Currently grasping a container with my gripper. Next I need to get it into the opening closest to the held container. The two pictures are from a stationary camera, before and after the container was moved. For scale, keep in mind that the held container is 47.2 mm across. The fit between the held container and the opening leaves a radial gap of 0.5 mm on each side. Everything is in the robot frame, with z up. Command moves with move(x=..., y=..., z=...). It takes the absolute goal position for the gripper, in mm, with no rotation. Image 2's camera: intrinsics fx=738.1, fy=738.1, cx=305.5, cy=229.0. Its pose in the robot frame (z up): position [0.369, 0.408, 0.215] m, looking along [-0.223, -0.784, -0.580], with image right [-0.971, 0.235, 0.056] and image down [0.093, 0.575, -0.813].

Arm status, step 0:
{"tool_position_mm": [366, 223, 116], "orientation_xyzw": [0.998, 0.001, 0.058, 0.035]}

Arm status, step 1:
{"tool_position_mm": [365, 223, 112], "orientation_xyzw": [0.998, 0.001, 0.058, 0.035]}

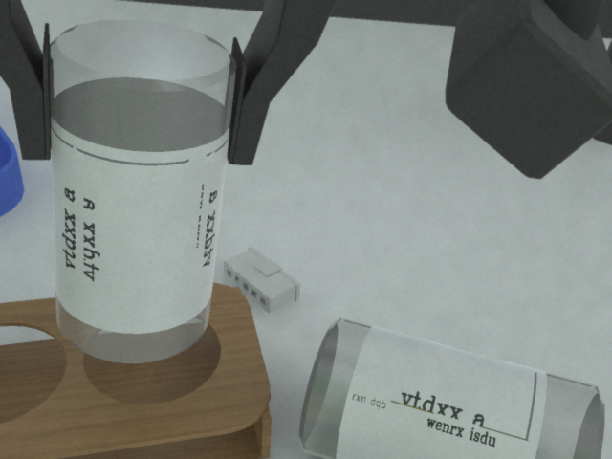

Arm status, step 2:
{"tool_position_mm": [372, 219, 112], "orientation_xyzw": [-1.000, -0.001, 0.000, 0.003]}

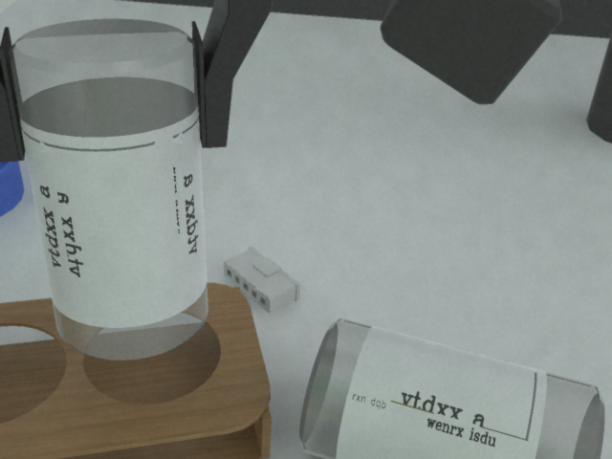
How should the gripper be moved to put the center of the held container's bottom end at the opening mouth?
move(x=367, y=207, z=83)

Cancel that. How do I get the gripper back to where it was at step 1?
move(x=365, y=223, z=112)
